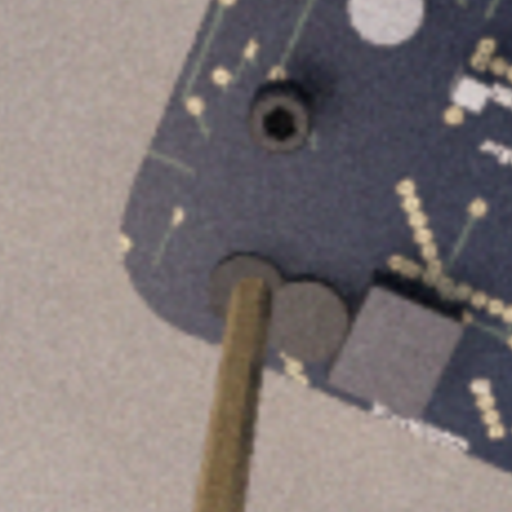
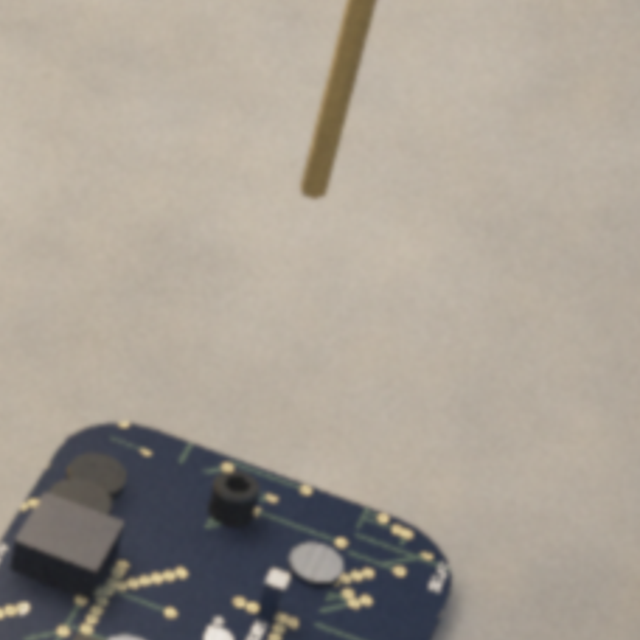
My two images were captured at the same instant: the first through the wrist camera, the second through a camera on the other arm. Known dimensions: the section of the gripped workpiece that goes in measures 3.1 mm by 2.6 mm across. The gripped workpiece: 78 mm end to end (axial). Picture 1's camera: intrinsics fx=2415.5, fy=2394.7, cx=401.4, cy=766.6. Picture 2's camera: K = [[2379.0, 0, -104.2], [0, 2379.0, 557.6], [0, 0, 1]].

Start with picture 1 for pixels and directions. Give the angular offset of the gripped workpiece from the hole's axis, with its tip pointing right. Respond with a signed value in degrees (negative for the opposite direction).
0

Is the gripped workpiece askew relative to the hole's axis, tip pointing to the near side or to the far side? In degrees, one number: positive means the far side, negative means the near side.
0
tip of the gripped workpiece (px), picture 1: [253, 294]
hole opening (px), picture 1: [279, 124]
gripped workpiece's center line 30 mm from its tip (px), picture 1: [226, 459]
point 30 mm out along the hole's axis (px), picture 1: [262, 231]
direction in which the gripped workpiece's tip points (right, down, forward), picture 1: [0.00, -0.51, 0.86]
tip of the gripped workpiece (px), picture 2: [312, 192]
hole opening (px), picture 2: [237, 484]
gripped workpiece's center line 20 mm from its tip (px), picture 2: [352, 35]
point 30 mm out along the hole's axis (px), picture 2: [286, 294]
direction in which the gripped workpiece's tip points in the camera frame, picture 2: [-0.08, 0.69, 0.72]
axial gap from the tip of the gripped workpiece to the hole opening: 44 mm
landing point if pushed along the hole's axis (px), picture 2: [237, 484]
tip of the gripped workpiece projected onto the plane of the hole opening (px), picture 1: [280, 124]
